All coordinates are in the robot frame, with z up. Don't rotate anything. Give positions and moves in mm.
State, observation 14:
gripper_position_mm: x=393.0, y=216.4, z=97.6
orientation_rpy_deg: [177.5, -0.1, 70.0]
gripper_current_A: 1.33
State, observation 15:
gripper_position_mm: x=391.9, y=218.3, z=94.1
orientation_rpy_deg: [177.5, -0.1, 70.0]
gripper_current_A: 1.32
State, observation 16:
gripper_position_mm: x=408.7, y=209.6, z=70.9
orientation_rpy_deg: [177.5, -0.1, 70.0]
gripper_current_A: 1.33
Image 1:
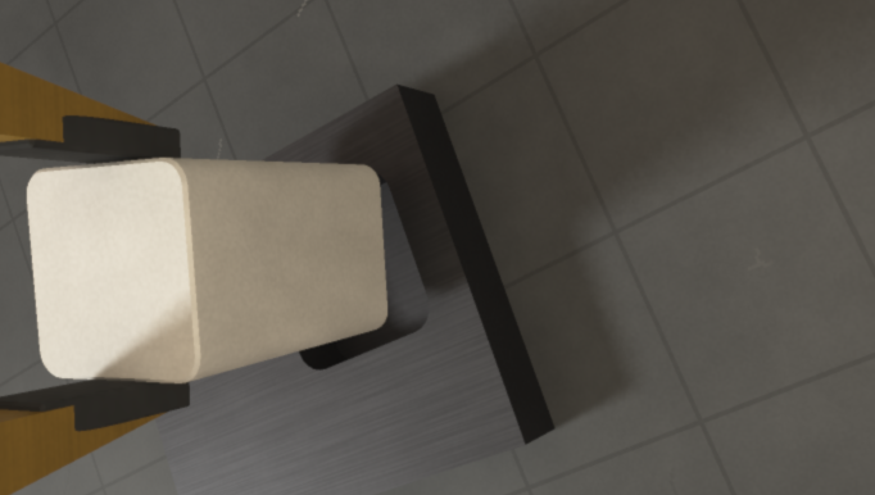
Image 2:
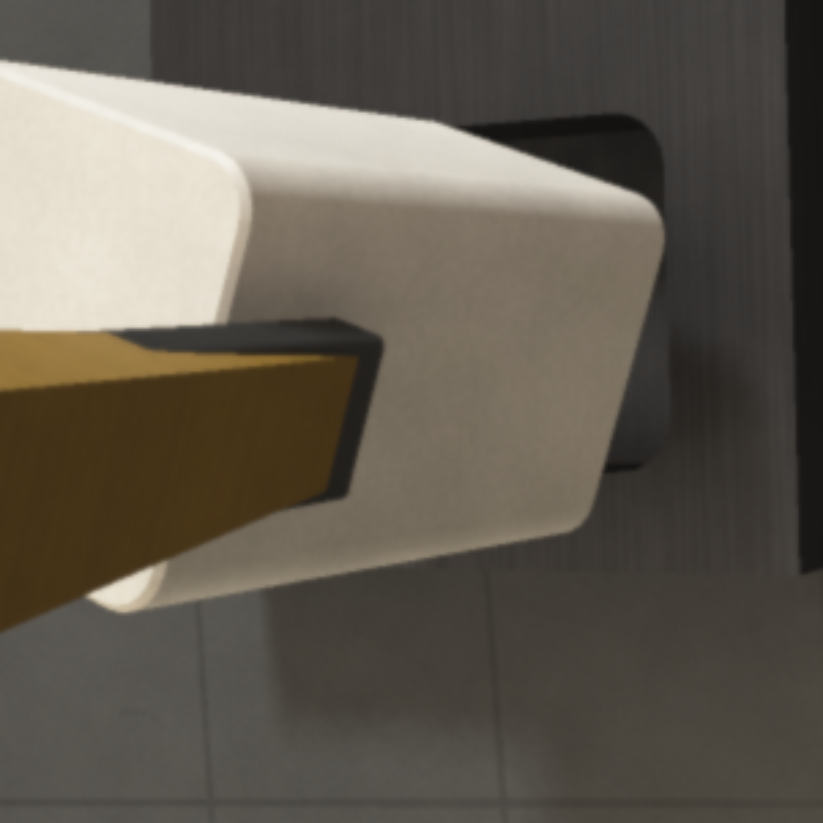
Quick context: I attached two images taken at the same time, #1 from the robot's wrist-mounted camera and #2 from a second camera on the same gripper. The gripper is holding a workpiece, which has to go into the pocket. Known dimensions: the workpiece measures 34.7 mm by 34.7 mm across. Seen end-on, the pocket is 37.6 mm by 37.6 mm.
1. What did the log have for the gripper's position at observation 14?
x=393.0, y=216.4, z=97.6

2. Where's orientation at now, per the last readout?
[177.5, -0.1, 70.0]
